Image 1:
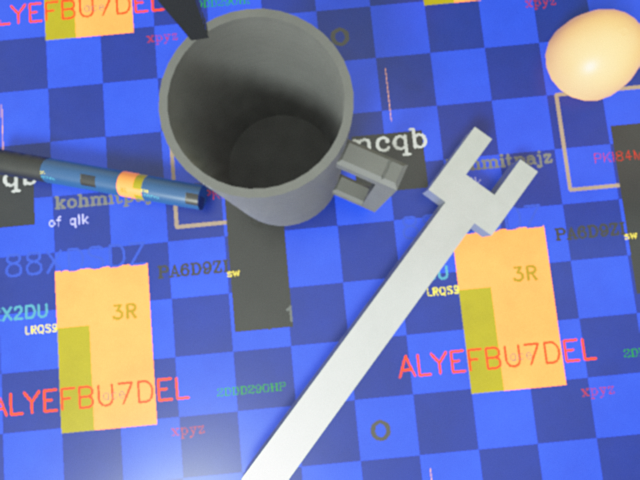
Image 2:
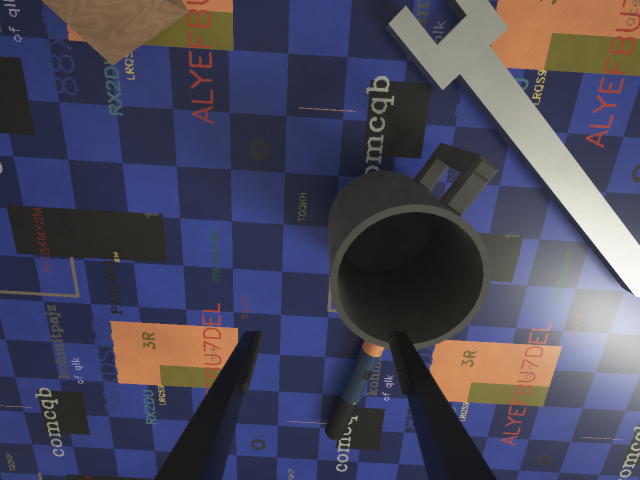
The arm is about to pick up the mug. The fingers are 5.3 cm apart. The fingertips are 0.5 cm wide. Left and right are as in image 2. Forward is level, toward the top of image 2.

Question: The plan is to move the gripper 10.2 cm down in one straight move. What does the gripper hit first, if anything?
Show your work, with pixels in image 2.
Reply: Path of the gripper's tip: (324, 335) to (324, 249)
Height above the table: 12.5 cm to 2.3 cm
Nothing is in the way.
Answer: Nothing

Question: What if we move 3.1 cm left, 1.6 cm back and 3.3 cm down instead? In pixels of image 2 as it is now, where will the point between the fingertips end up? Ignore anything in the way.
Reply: (263, 324)

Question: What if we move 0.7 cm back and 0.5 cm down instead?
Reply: (324, 342)

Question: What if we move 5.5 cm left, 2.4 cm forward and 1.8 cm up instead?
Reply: (169, 304)

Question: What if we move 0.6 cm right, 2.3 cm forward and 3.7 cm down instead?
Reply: (337, 252)
